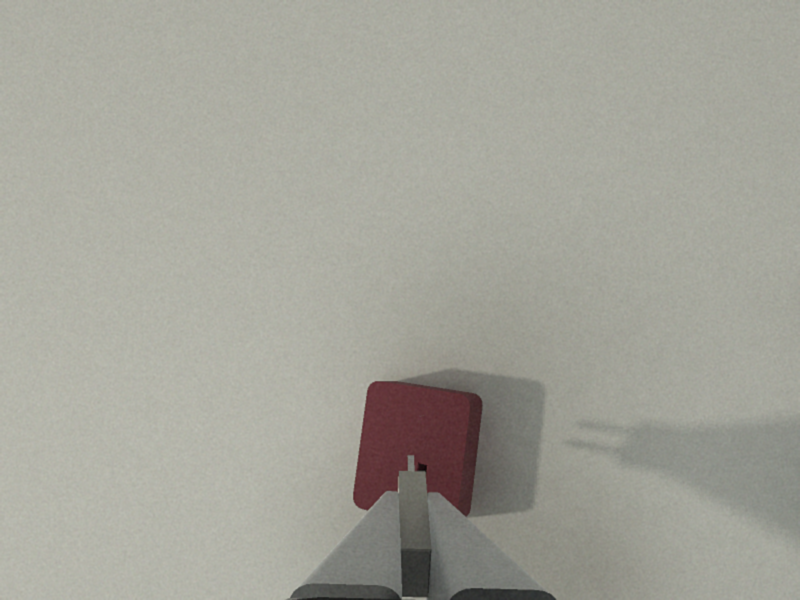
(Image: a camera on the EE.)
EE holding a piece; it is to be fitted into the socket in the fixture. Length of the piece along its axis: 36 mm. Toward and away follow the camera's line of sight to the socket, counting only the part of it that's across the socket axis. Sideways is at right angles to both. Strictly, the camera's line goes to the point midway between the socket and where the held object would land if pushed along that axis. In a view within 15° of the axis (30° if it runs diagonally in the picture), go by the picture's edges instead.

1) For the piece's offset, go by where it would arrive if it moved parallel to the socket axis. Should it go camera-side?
No.
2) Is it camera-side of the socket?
Yes.
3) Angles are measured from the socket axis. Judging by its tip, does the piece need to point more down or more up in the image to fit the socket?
down
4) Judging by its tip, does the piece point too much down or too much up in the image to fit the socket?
up
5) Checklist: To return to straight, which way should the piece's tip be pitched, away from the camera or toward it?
The tip should be pitched 10° toward the camera.
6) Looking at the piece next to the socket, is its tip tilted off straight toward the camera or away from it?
Its tip is tilted off away from the camera.
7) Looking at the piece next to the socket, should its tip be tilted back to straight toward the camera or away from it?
Its tip should be tilted back toward the camera.
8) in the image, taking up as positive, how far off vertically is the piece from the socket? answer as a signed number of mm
+3.6 mm
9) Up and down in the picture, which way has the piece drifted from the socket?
Up
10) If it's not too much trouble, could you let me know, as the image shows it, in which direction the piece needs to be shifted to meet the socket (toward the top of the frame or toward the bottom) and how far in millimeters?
Toward the bottom of the frame, 3.6 mm
